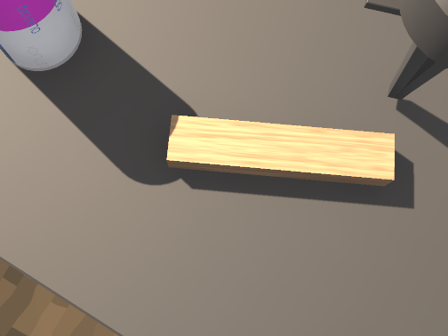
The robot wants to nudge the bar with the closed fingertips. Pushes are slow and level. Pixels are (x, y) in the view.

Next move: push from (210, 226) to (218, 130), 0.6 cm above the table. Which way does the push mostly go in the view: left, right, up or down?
up

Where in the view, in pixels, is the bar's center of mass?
(279, 150)

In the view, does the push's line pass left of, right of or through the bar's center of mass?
Left of it

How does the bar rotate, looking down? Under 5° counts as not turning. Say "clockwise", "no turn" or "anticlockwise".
clockwise
